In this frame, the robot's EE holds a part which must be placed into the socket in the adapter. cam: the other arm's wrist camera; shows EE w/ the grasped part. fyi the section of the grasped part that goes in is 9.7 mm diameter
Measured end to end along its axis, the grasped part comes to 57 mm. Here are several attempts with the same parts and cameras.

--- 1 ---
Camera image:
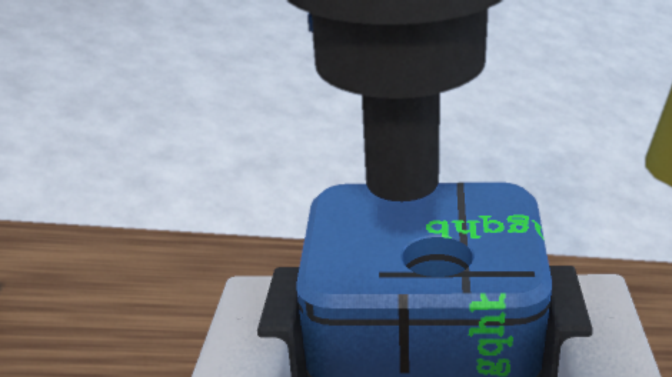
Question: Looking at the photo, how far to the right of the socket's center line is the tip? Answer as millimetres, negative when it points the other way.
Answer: -4.8
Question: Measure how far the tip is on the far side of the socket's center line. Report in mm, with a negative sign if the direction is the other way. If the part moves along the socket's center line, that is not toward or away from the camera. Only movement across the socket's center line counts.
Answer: -2.2
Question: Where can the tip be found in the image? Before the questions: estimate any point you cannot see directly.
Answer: (402, 183)

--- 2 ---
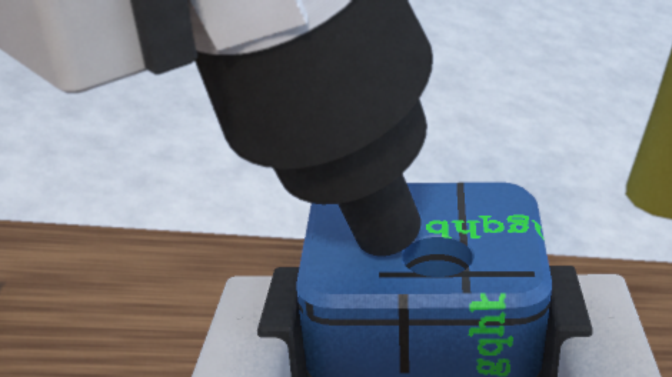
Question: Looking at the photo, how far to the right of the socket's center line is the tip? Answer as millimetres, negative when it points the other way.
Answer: -6.8
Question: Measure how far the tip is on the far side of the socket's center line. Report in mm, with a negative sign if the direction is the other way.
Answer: 1.5
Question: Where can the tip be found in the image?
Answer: (389, 231)

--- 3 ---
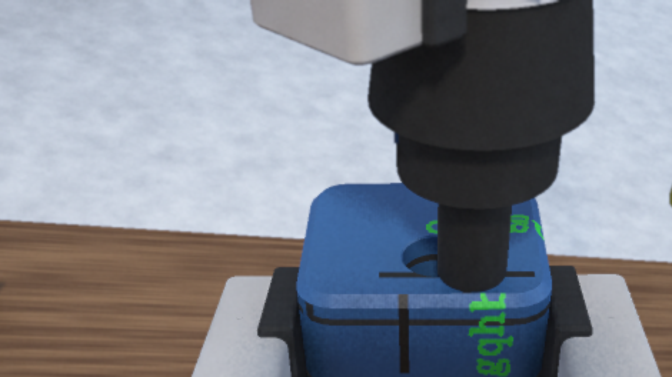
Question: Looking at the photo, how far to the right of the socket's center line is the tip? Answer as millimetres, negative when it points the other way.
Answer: 4.9
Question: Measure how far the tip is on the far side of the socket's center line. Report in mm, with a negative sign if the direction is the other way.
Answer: -4.3
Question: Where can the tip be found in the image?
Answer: (471, 272)

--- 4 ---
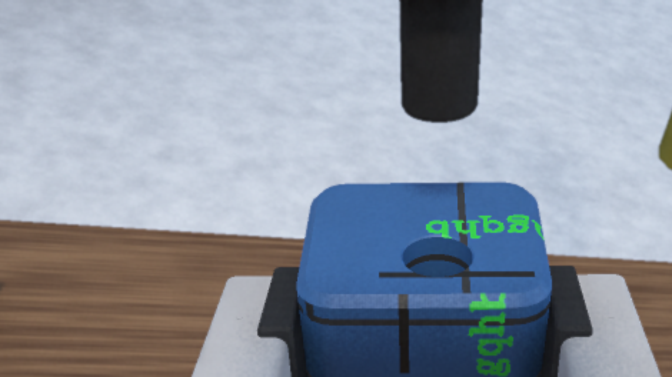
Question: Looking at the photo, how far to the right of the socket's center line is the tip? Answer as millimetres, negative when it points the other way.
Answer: 0.0
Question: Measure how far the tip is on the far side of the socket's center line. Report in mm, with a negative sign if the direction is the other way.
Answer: 0.0
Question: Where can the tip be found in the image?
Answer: (439, 106)

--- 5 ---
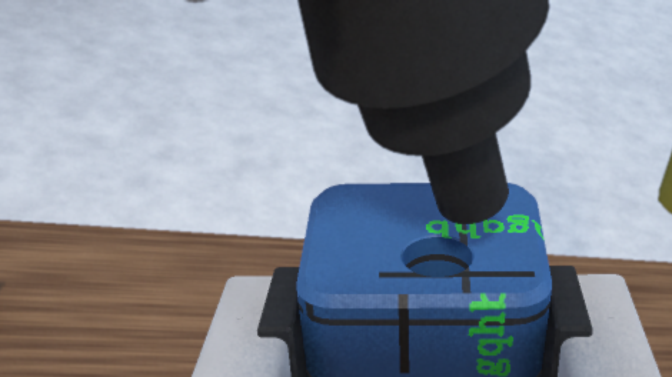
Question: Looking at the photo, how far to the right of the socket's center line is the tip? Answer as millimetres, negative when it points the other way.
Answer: 4.7
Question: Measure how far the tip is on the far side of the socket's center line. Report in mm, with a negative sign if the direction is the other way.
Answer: -1.9
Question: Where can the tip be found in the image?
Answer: (473, 199)

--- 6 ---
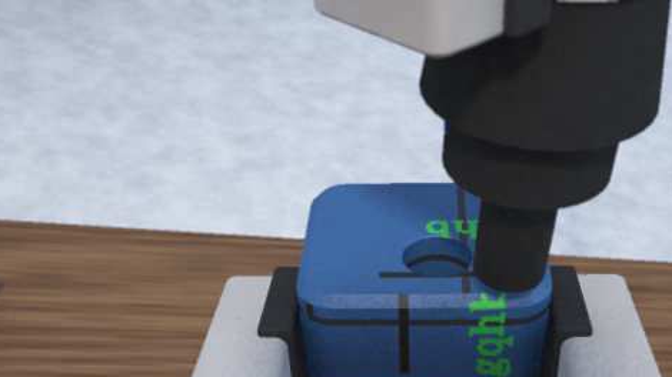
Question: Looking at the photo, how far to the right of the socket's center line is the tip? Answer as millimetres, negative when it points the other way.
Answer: 9.9
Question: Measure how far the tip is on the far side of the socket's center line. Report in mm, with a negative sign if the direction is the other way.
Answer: -7.8
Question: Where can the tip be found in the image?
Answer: (508, 271)
